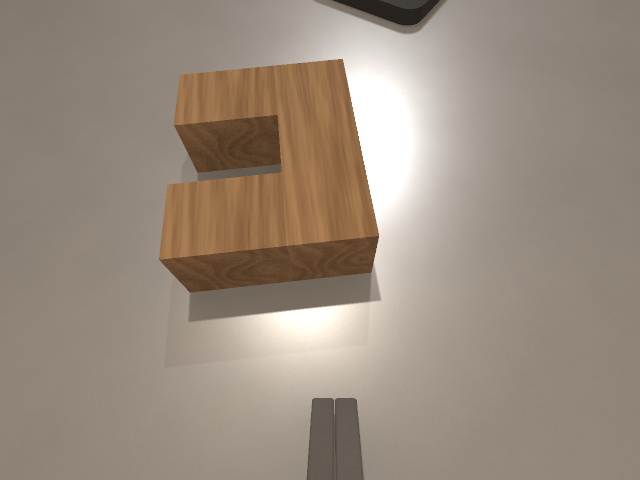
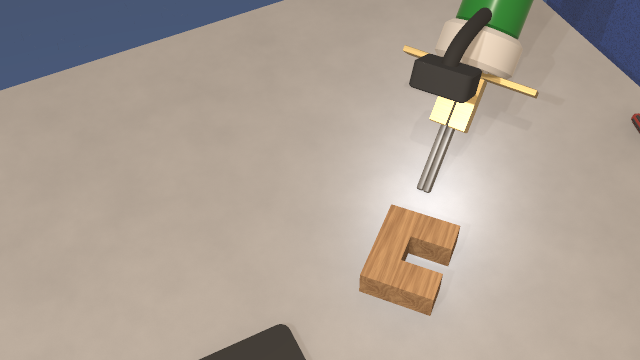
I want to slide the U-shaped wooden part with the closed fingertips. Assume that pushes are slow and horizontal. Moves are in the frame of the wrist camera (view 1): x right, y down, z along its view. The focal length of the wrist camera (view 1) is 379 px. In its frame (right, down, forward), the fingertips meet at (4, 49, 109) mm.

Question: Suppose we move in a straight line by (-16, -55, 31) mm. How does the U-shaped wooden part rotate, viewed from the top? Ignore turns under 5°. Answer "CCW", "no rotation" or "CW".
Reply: no rotation

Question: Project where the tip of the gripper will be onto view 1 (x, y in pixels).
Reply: (288, 224)

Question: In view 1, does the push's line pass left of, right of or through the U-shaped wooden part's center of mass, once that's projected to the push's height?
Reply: Through it
